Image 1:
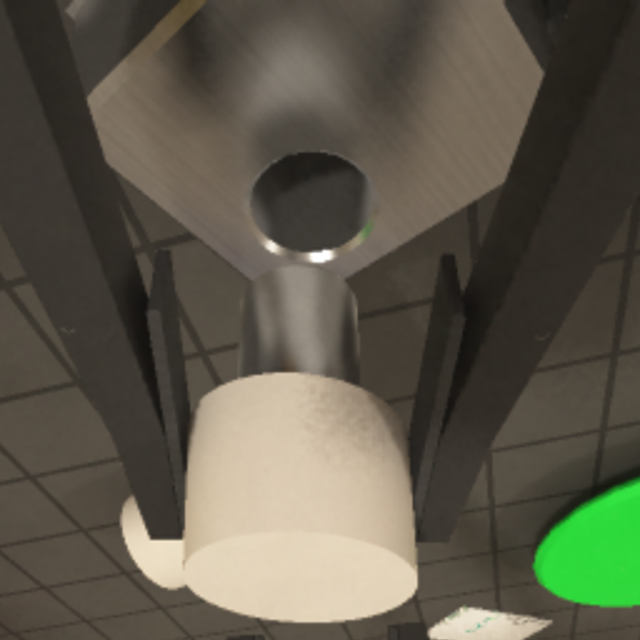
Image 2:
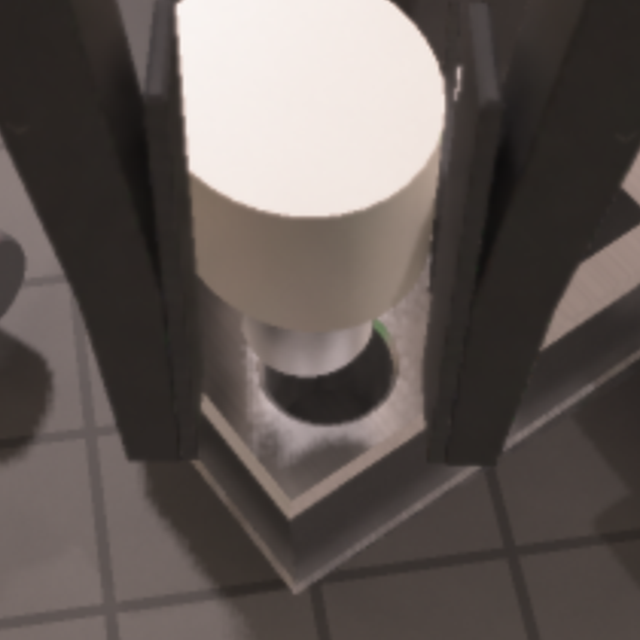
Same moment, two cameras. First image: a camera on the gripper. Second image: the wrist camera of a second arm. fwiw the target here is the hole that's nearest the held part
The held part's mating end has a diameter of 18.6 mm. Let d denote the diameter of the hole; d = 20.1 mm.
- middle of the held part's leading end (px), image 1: (298, 305)
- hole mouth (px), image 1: (311, 210)
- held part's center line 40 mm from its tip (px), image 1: (301, 532)
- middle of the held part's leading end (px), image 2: (307, 321)
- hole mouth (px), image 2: (328, 363)
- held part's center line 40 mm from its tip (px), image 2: (297, 133)
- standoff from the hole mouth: 16.8 mm
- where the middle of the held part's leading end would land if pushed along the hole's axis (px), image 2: (311, 381)
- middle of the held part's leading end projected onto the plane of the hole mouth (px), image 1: (297, 226)

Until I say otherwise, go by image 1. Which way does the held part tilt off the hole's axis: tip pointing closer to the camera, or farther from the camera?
closer

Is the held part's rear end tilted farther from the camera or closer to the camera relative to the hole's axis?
farther

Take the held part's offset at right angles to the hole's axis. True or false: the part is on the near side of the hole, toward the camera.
False
